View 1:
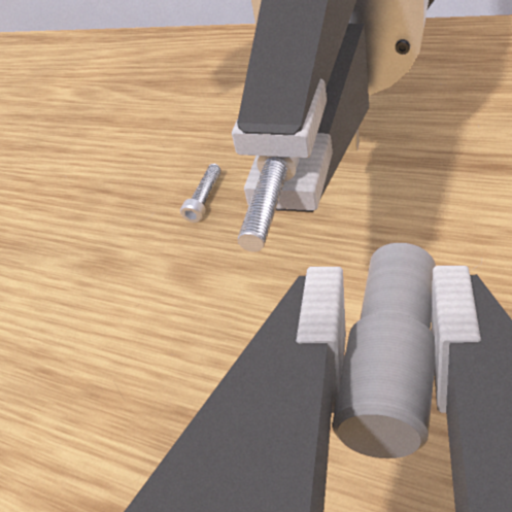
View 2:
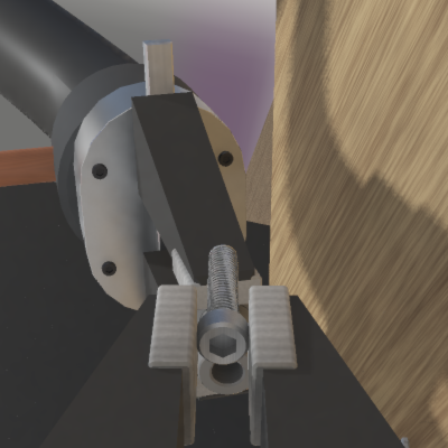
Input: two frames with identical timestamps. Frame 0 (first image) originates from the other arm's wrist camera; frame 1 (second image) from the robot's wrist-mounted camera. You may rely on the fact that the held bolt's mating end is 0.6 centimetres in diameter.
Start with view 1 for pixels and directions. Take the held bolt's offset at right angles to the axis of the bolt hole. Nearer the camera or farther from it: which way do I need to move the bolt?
Nearer the camera.

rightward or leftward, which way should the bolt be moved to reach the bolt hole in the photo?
rightward
